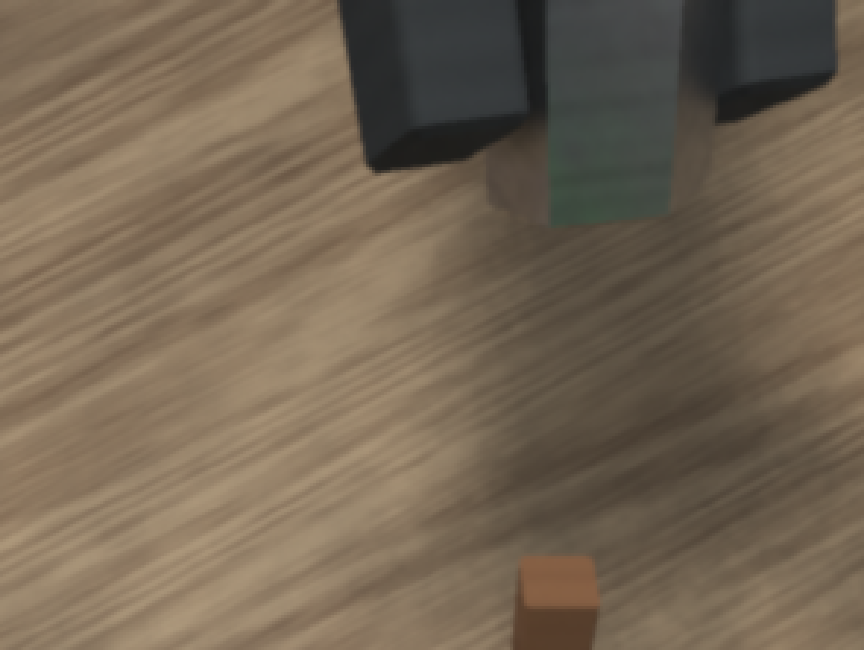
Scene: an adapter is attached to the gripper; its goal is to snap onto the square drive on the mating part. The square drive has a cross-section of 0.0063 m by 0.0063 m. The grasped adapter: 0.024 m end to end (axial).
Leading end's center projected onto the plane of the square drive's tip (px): (552, 527)

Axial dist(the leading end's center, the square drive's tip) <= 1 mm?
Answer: No
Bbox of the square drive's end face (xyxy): [519, 557, 601, 606]
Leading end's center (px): (597, 195)
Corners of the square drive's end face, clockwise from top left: (519, 557), (592, 557), (601, 606), (524, 606)
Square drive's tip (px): (559, 581)
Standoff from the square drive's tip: 27.7 mm

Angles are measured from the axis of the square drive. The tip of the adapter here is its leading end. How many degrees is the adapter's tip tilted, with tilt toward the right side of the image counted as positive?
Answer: 7°

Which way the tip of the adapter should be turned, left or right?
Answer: It should be turned to the left.

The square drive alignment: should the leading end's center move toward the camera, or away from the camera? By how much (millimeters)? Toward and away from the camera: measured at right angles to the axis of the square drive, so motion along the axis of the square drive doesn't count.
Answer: 7.1 mm toward

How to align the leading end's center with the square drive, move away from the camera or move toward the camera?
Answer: Toward
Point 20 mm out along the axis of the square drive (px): (592, 359)
